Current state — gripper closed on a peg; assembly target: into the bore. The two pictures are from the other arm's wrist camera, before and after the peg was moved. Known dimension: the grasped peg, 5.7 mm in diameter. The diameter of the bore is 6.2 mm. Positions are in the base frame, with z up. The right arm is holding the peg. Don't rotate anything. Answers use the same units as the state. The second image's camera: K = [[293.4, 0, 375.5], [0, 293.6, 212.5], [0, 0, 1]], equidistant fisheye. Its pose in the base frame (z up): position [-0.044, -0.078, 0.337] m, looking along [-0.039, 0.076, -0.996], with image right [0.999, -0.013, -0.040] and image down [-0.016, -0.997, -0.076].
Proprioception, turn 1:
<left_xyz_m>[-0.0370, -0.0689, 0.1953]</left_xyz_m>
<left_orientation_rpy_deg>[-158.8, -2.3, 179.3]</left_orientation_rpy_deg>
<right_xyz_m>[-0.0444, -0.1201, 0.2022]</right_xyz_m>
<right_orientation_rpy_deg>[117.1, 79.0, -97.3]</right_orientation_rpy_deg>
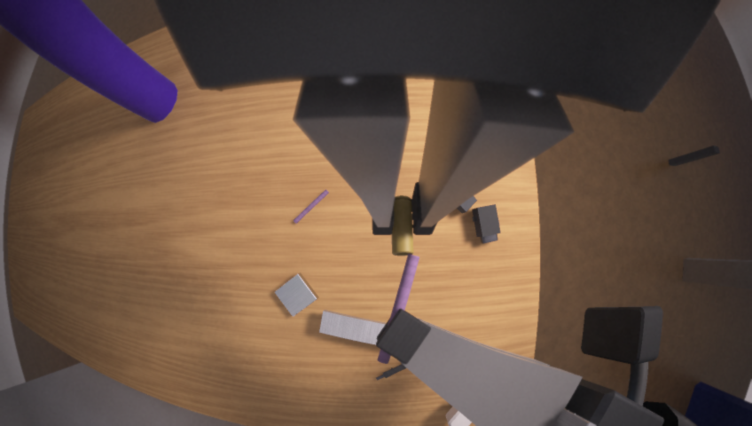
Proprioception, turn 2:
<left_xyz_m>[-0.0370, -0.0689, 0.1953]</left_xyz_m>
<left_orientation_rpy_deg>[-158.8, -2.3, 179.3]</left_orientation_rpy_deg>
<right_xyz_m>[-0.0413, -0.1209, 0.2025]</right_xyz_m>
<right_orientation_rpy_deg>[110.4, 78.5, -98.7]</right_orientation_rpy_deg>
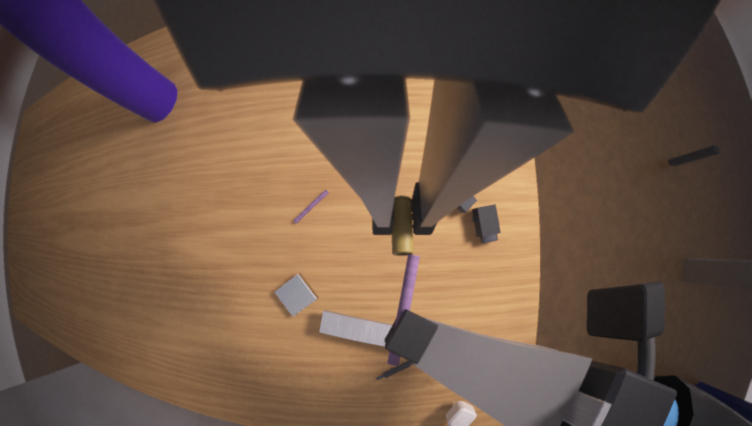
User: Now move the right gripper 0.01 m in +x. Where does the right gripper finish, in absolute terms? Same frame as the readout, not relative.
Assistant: [-0.0313, -0.1209, 0.2025]

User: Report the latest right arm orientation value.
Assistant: [110.4, 78.5, -98.7]

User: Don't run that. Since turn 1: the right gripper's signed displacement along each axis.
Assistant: [0.0031, -0.0008, 0.0003]
